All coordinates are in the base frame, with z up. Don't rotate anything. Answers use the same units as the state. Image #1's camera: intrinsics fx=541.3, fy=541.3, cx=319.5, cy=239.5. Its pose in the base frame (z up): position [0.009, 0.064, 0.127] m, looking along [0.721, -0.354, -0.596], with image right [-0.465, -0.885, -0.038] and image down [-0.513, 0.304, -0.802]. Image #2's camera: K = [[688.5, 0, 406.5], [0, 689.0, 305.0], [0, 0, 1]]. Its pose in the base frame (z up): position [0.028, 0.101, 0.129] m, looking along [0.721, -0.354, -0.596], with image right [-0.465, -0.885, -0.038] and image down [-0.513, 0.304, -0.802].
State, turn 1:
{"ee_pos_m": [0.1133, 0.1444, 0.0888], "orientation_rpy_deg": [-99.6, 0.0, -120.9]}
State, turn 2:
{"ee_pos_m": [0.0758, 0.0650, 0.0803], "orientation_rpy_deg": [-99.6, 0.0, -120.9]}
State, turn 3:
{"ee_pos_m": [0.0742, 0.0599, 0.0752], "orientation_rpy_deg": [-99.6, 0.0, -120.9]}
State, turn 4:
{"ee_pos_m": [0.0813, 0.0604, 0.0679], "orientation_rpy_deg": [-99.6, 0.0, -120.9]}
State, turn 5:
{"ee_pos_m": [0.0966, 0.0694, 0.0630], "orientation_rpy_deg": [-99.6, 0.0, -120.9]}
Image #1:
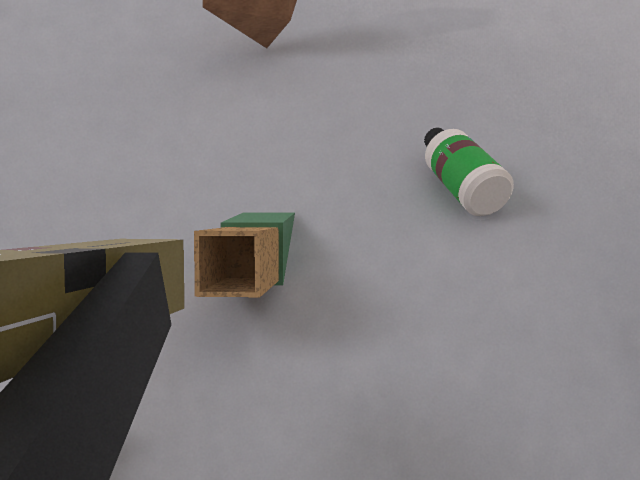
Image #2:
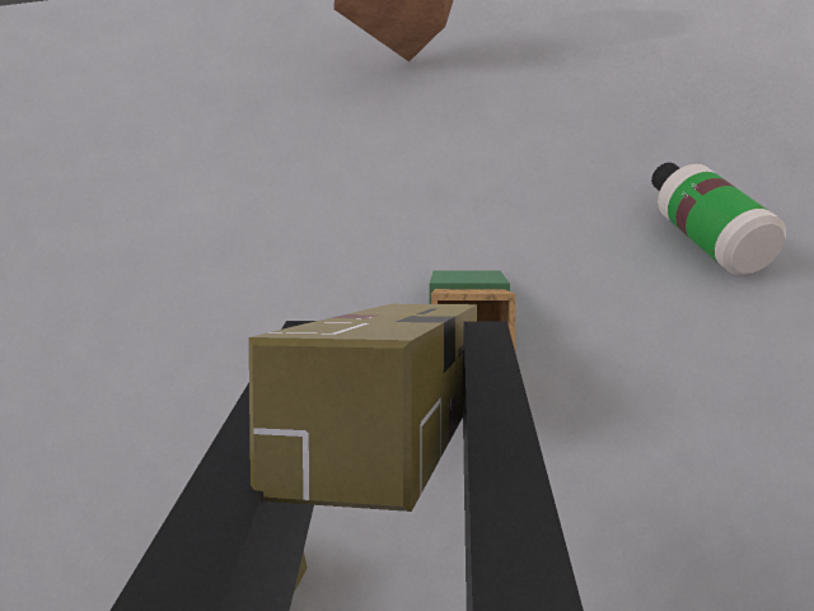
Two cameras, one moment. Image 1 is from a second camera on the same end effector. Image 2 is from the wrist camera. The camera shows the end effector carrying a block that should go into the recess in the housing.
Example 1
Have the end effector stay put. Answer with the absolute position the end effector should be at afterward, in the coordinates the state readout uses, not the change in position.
[0.0966, 0.0694, 0.0630]
